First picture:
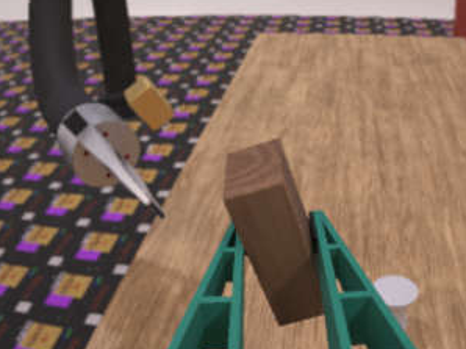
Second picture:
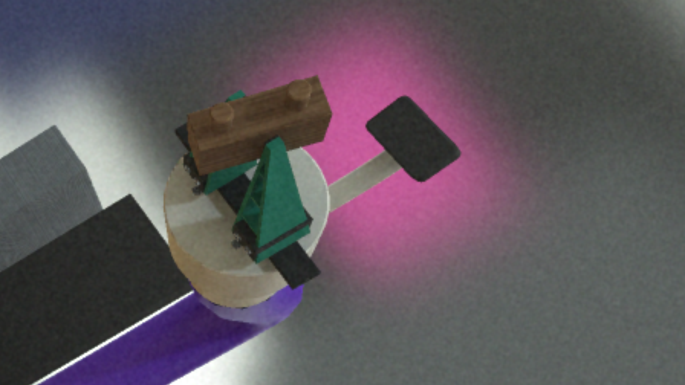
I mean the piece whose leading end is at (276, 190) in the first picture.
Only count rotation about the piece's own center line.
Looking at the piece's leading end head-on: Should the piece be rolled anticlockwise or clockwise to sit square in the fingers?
anticlockwise

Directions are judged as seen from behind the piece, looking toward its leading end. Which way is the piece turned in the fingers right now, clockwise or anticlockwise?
anticlockwise

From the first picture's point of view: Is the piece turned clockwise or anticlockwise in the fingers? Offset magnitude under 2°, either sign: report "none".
anticlockwise

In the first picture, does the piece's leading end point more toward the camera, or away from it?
away

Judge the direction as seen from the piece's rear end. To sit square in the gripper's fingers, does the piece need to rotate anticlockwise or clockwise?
clockwise
